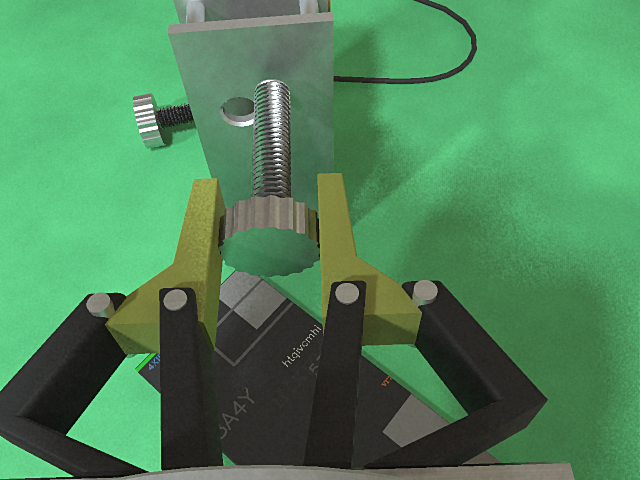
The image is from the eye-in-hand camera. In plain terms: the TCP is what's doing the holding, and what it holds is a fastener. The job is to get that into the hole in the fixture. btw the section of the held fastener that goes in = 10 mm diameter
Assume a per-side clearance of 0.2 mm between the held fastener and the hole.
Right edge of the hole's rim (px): (258, 111)
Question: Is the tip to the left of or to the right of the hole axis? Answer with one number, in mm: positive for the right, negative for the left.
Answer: 9
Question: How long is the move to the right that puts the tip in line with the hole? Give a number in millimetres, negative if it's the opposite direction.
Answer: -9
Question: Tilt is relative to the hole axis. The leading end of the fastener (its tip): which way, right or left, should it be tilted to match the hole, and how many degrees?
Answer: Left, 3°
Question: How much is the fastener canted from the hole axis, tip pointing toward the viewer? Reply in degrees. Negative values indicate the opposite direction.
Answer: 1
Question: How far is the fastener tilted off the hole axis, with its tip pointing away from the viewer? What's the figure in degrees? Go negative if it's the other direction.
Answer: -1
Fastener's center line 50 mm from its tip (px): (270, 250)
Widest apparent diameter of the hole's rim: 35 px
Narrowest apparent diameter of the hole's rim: 25 px
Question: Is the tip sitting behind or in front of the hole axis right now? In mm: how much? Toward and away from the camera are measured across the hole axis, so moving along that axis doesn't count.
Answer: In front, 13 mm
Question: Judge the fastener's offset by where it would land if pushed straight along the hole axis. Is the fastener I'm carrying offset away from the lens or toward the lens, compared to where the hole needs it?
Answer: It's offset toward the lens.
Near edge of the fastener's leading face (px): (272, 78)
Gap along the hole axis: 5 mm
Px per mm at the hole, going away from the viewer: 2.4
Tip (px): (272, 91)
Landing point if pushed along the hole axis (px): (271, 77)
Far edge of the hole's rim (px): (241, 124)
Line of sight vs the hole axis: 46°
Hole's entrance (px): (240, 112)
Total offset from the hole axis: 16 mm
